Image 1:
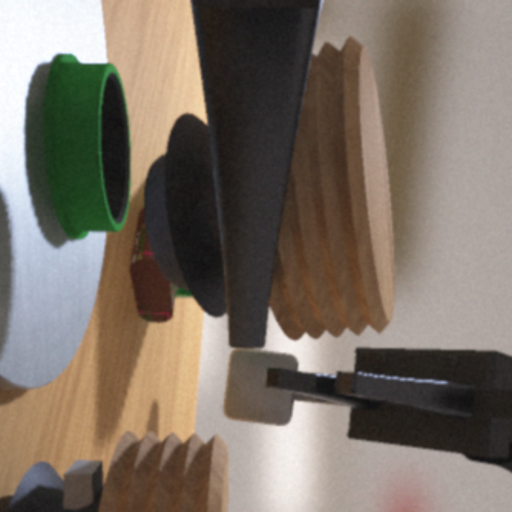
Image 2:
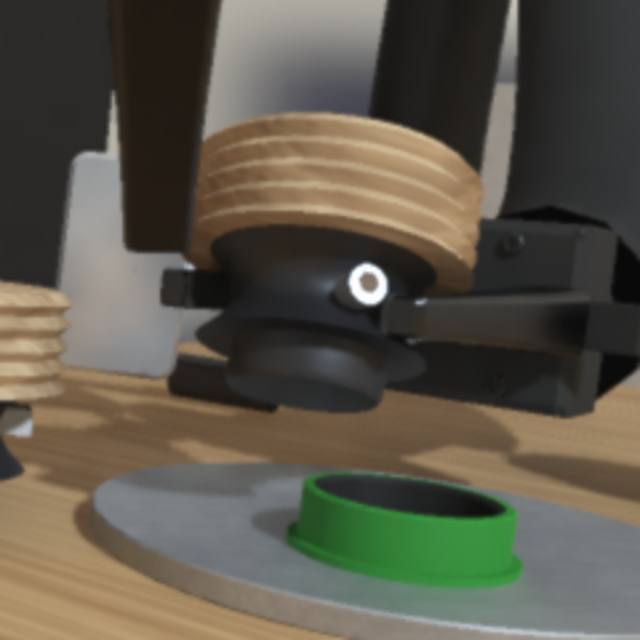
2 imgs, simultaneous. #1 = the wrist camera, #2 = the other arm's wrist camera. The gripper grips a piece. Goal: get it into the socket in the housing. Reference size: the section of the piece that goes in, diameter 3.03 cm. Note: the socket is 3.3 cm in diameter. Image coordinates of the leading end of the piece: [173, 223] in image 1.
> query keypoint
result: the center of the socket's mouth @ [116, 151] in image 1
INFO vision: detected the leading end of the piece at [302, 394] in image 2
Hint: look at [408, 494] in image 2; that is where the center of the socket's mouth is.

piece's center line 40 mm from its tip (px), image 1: [349, 195]
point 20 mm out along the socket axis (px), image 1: [198, 152]
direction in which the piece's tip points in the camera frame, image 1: [-0.94, 0.07, 0.34]
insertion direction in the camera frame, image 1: [-1.00, -0.03, 0.03]
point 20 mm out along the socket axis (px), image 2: [421, 388]
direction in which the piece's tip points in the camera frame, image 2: [-0.18, 0.96, -0.23]
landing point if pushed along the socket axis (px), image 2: [292, 473]
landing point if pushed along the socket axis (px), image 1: [105, 222]
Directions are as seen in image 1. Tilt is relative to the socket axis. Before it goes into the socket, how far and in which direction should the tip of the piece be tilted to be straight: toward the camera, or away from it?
16° toward the camera
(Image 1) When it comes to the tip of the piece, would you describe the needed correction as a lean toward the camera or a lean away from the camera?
Toward
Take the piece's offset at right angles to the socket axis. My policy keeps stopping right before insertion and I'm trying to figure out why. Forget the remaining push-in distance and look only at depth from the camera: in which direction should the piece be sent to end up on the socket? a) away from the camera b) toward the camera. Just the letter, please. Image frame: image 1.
a
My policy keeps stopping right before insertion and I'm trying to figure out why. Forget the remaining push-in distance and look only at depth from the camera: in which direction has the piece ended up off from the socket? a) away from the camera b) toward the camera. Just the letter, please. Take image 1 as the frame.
b
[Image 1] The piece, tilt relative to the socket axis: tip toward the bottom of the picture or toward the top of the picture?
down
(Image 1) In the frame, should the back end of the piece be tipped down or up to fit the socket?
down
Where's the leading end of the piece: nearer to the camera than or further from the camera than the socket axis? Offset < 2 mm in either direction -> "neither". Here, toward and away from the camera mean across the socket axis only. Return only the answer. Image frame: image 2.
further
